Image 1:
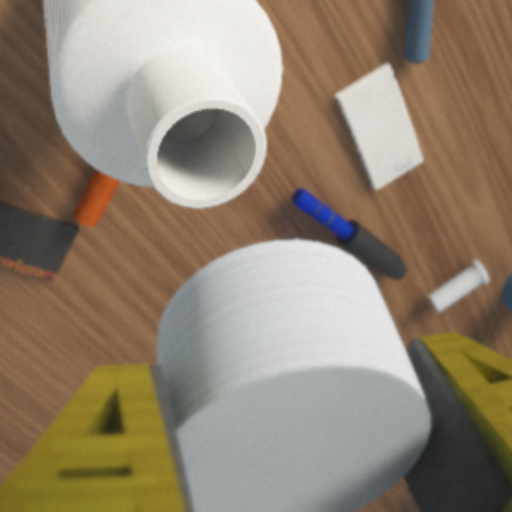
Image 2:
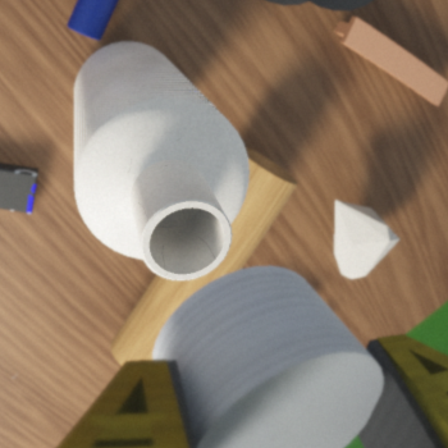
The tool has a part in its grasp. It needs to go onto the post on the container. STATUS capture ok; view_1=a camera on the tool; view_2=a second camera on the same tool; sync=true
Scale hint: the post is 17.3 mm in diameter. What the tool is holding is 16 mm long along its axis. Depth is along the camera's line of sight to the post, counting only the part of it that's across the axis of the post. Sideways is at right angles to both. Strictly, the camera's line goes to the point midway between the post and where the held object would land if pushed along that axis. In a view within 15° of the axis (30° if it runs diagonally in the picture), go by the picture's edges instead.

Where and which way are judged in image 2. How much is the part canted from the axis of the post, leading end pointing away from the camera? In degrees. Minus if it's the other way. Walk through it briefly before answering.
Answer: Leading end at x=237, y=339
10 mm back along its center line: x=269, y=393
If it were straight, that would be at x=259, y=394
The difference has a component of 3.2 px away from the camera
At about 5.23 px/mm, that's 3.2 / 5.23 = 0.6 mm
Its back end leans asin(0.6 / 10) = 3° that way, so its leading end points toward the camera
=> -3
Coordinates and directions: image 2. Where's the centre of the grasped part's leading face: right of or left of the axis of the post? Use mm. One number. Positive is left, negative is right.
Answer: -1.7
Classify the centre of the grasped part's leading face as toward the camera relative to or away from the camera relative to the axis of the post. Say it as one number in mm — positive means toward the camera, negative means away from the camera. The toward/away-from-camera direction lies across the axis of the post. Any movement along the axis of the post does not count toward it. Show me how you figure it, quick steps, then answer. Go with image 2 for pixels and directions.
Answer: Image 2: leading end at x=237, y=339, post at x=187, y=242
Image 1: leading end at x=270, y=332, post at x=207, y=155
Let g be the gap along the axis, d the offset away from image 2's camera, and s the offset to the right in image 2
s ≈ 1.7 mm
In image 2 it looks 14.4 mm out along the axis: 0.54 g + 0.84 d - 0.01 s = 14.4
In image 1 it looks 19.1 mm out along the axis: 0.52 g - 0.85 d - 0.08 s = 19.1
Solving: g = 31.7 mm, d = -3.2 mm
=> 3.2
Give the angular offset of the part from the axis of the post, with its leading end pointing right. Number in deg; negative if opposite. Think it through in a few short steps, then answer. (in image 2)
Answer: Leading end at x=237, y=339
10 mm back along its center line: x=269, y=393
If it were straight, that would be at x=259, y=394
The difference has a component of 10.7 px right
At about 8.71 px/mm, that's 10.7 / 8.71 = 1.2 mm
Its back end leans asin(1.2 / 10) = 7° that way, so its leading end points left
=> -7
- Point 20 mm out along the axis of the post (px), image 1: x=248, y=238
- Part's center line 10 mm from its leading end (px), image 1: x=286, y=405
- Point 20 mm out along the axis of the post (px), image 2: x=212, y=308
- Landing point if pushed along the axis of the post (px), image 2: x=190, y=225
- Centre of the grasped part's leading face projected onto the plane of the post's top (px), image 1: x=202, y=178
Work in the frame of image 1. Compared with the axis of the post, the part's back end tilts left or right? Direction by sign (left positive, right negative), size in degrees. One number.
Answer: 7
